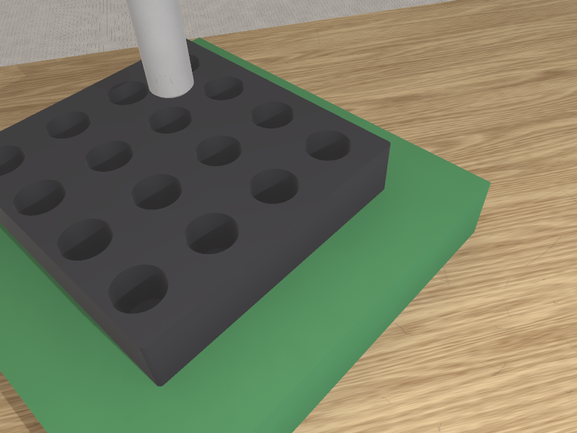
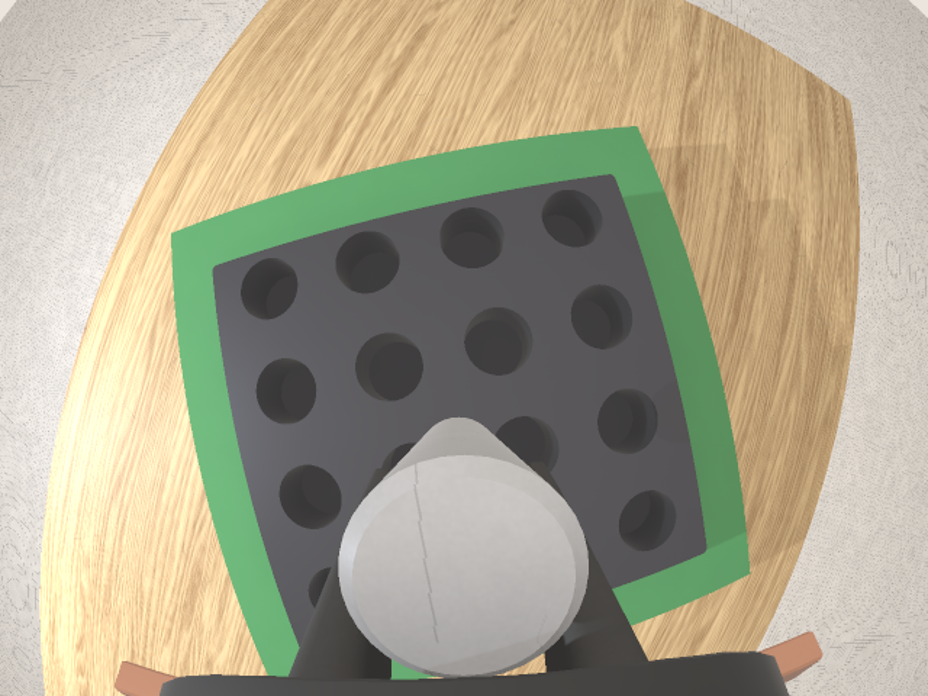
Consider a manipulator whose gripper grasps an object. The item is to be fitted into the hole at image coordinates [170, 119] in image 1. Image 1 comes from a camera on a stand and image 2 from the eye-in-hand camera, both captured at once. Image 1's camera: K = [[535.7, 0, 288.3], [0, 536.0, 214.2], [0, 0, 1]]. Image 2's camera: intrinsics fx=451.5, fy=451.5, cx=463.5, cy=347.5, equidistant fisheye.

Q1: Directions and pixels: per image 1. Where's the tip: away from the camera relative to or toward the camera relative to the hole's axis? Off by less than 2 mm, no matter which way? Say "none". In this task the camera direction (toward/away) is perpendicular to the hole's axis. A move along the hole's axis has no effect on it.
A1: Toward
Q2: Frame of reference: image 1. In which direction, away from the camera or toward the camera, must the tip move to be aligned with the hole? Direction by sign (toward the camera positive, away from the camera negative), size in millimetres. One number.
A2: -29.8
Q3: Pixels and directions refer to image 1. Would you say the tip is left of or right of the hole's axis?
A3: Right
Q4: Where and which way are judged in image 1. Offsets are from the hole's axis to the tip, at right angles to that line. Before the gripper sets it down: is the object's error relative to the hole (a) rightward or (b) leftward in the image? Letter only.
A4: a
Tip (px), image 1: (172, 87)
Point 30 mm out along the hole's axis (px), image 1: (161, 83)
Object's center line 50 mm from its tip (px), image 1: (154, 8)
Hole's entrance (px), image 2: (525, 450)
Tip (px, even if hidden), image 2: (458, 455)
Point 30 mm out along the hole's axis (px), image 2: (537, 458)
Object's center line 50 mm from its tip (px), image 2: (459, 480)
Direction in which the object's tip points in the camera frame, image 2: [-0.02, 0.12, 0.99]
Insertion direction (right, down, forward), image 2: [-0.02, 0.12, 0.99]
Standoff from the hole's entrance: 44.5 mm
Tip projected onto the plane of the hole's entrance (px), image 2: (458, 443)
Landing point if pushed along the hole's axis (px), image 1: (184, 143)
